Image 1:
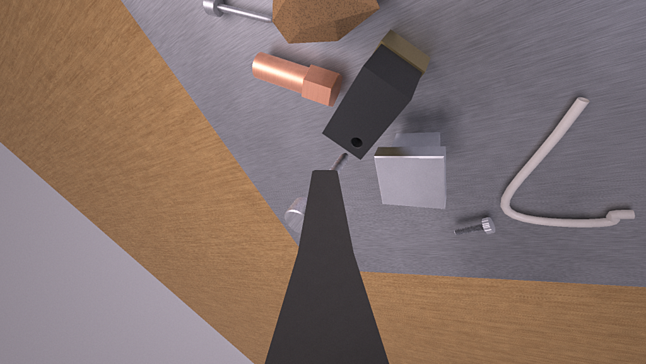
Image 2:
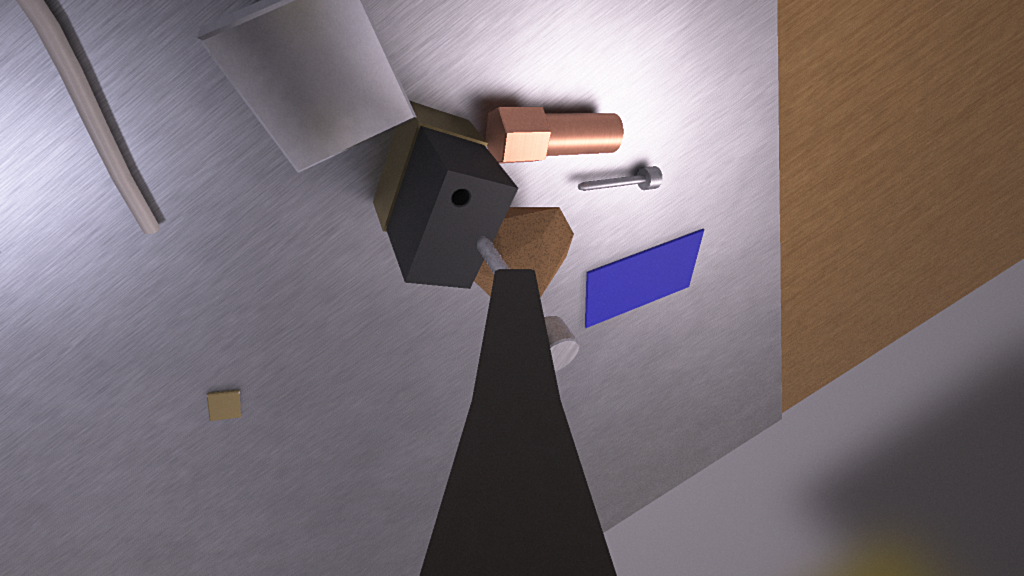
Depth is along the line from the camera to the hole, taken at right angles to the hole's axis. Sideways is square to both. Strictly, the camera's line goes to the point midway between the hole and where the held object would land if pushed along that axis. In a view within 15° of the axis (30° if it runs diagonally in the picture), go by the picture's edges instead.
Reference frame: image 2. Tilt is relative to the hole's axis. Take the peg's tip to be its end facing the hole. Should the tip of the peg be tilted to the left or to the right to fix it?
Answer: The tip should be tilted to the right.
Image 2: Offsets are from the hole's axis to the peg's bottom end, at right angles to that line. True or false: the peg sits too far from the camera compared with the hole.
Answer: True
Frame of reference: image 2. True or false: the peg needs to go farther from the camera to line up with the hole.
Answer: False
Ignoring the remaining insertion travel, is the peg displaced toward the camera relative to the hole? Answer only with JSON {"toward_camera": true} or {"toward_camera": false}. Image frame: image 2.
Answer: {"toward_camera": false}
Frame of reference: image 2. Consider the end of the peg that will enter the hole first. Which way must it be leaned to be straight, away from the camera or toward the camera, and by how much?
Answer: Away from the camera, 3°
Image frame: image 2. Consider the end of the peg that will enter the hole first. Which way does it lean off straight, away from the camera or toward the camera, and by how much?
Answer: Toward the camera, 3°
